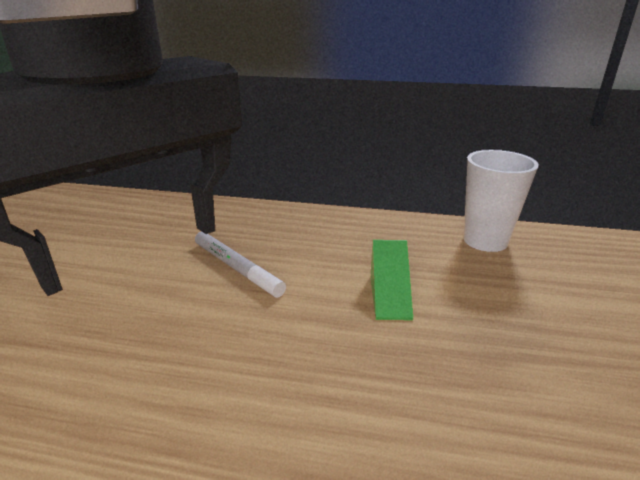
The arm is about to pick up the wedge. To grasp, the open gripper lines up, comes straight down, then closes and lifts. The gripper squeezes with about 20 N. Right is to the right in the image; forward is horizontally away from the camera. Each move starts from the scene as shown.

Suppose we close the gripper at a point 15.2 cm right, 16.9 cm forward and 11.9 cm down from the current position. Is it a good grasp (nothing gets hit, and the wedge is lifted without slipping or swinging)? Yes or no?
No

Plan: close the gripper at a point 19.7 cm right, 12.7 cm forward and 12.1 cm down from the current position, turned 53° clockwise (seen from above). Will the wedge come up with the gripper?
No.

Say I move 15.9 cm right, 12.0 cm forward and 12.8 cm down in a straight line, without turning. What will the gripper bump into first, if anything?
The wedge

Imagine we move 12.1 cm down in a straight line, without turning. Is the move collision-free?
Yes.

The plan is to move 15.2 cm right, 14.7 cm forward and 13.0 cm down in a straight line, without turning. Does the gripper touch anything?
Yes.
